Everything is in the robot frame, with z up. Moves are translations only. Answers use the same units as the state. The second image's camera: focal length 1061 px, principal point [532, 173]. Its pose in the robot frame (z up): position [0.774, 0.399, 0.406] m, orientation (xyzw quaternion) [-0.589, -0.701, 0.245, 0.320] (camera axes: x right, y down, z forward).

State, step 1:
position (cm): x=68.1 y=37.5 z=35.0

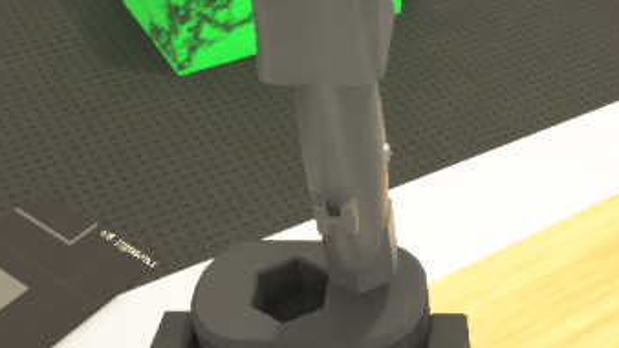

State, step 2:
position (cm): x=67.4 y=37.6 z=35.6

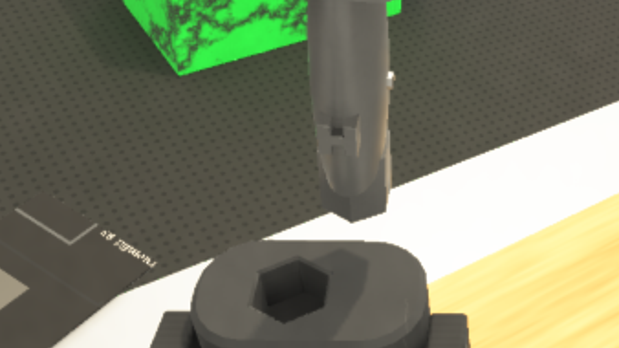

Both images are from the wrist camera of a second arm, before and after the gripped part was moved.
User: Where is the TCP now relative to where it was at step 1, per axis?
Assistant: x=-0.7 y=0.1 z=0.6
